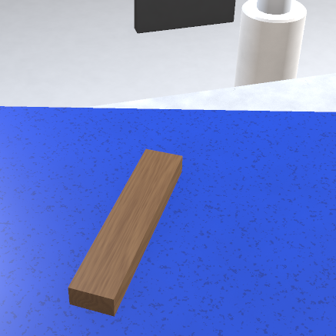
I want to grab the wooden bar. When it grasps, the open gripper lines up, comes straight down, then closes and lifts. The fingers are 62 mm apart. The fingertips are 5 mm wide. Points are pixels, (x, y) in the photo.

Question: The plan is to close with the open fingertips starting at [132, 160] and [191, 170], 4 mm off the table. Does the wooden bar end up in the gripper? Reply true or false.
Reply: true
